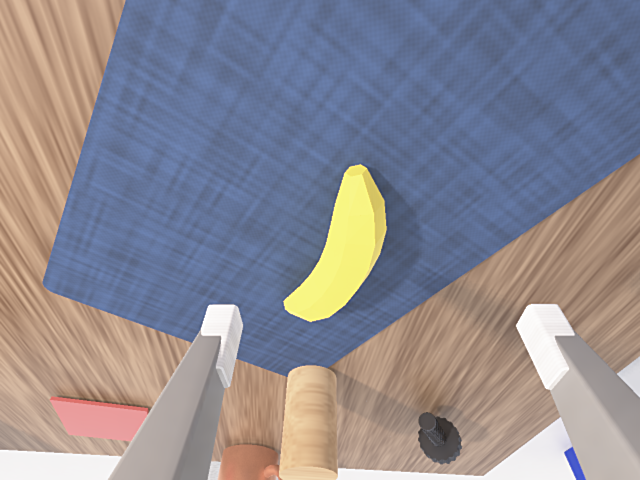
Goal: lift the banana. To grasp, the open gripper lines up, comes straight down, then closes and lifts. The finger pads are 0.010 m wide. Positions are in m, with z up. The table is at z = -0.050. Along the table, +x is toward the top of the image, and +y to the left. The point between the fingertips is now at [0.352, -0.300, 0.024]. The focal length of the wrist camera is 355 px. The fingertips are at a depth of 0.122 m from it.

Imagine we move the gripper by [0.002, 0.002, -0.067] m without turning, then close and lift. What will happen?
It's held firmly, and lifts cleanly.

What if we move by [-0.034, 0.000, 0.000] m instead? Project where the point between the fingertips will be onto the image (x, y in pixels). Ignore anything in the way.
[370, 366]

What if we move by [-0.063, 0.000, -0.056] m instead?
[357, 302]

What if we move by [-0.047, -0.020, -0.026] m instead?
[404, 331]

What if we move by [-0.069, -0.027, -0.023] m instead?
[413, 361]
